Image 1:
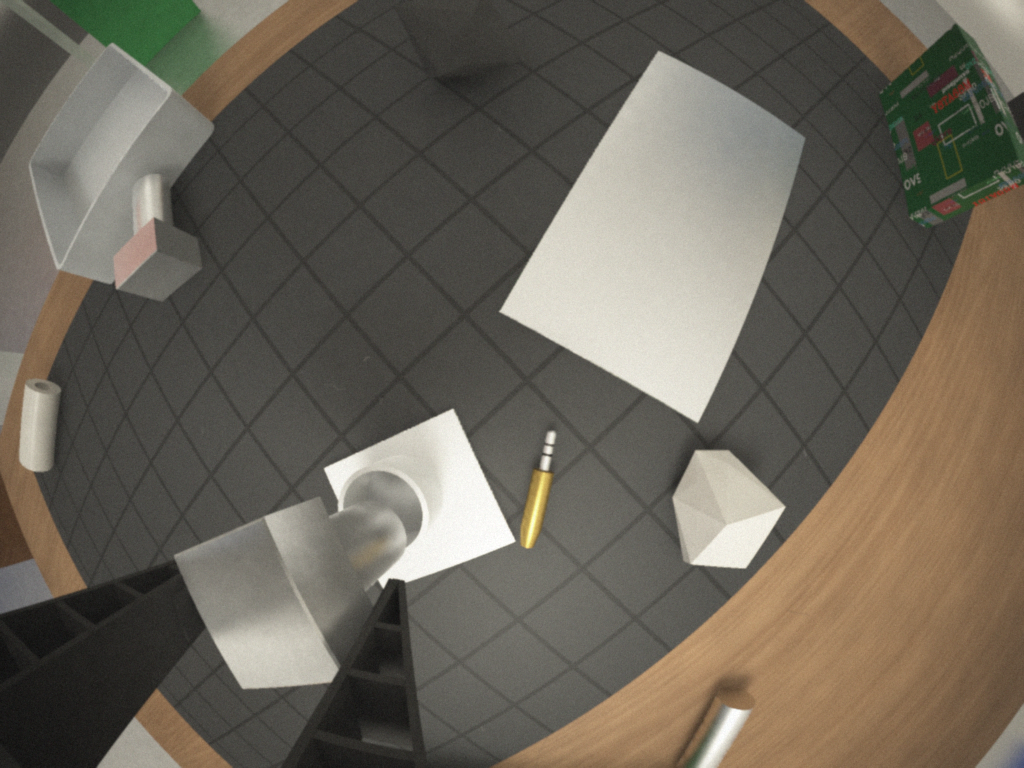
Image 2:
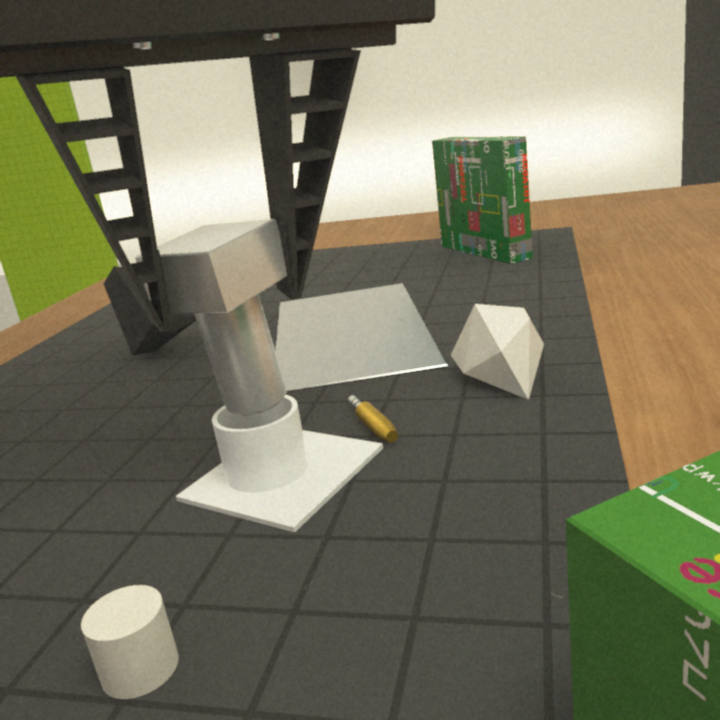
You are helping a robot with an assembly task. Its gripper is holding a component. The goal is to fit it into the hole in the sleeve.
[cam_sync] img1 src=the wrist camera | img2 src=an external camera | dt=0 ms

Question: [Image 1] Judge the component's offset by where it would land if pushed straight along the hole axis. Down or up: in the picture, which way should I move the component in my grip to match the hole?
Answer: up

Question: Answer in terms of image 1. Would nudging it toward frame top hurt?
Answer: No

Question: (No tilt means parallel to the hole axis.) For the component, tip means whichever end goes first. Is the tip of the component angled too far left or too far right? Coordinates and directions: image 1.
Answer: Too far right

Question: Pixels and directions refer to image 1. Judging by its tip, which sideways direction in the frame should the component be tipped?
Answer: Left

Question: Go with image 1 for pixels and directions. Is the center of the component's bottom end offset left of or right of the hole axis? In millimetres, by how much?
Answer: left, 0.4 mm
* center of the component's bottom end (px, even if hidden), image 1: [375, 533]
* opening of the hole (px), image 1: [381, 512]
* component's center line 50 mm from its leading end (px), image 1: [275, 599]
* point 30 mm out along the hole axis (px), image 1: [342, 542]
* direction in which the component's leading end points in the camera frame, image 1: [0.13, 0.04, 0.99]
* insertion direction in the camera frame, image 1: [0.04, 0.03, 1.00]
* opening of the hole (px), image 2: [254, 411]
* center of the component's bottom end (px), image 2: [257, 402]
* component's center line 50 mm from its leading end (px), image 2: [214, 264]
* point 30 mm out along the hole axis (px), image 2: [237, 331]
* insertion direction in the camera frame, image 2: [0.14, 0.92, 0.36]
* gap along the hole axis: 5.3 mm
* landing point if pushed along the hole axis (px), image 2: [260, 416]
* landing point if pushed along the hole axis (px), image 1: [381, 528]

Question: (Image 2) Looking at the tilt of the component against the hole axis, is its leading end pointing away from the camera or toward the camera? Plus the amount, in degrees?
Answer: away, 2°

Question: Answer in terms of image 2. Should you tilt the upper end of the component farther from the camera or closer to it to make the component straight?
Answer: farther
